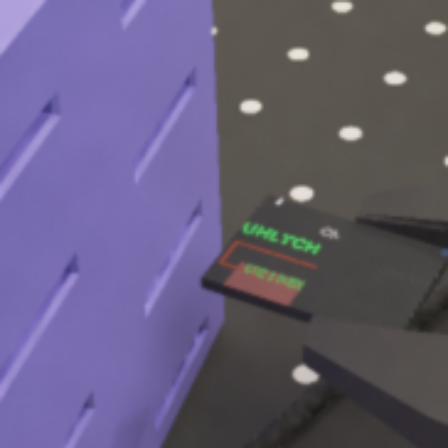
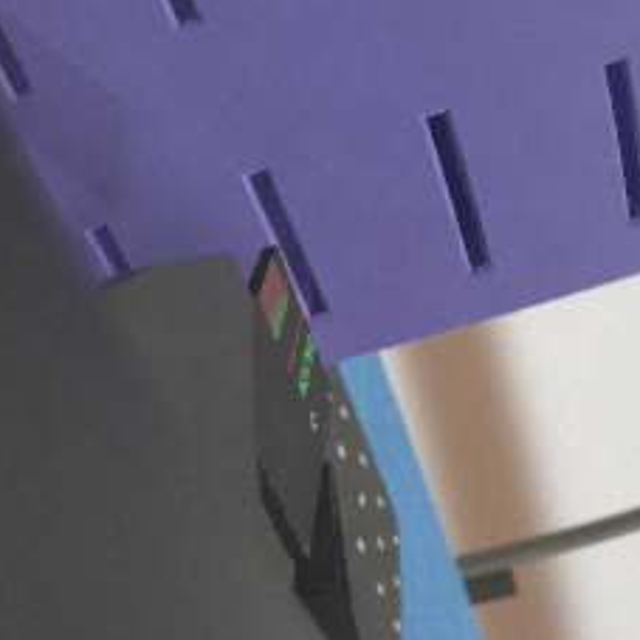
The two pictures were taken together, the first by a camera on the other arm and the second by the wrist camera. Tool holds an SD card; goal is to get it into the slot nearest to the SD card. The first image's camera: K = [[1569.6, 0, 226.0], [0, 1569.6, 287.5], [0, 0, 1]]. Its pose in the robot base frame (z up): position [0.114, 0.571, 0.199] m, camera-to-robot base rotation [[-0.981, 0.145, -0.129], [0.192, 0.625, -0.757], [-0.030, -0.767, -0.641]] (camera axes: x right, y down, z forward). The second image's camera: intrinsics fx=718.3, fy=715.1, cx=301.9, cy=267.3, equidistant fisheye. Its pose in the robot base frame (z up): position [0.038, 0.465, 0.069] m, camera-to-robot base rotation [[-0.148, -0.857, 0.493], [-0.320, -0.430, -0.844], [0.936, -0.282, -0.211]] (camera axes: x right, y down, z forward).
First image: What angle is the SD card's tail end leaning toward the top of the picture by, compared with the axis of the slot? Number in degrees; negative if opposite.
-7.0
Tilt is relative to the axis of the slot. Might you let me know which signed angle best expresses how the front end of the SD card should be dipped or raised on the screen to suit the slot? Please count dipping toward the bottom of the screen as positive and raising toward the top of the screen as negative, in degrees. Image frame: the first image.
+7.0°
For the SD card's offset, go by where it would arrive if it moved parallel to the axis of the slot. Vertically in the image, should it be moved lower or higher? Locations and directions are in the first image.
Lower
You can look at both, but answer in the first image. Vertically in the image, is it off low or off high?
High
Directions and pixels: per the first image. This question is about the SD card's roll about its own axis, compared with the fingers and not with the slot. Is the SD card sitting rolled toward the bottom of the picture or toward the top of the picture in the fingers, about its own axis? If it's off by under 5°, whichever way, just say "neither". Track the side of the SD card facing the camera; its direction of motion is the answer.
neither
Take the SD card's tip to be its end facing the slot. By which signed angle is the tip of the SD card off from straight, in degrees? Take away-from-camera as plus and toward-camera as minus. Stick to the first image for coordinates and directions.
+4.5°
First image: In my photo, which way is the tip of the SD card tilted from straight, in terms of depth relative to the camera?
Away from the camera
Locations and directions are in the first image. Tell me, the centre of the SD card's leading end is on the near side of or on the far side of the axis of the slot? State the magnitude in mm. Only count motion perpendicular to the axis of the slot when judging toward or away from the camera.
far side, 6.2 mm
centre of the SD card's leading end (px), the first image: (234, 239)
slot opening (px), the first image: (175, 255)
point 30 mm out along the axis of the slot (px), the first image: (362, 290)
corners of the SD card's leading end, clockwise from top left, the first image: (267, 194), (266, 204), (200, 287), (200, 276)
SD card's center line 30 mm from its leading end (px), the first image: (412, 296)
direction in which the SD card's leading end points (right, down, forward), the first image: [-0.90, -0.30, 0.33]
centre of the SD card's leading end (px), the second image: (299, 322)
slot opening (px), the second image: (288, 249)
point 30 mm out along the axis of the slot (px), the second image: (276, 396)
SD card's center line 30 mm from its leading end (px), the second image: (264, 469)
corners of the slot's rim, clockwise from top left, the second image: (246, 178), (263, 172), (326, 313), (310, 318)
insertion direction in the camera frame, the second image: [0.03, -0.54, 0.84]
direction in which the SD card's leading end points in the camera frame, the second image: [0.12, -0.43, 0.89]
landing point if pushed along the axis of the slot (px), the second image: (301, 292)
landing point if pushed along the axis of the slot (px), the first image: (191, 231)
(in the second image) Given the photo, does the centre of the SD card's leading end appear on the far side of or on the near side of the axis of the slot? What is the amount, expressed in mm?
far side, 7.1 mm
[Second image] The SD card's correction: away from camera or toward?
Toward the camera.
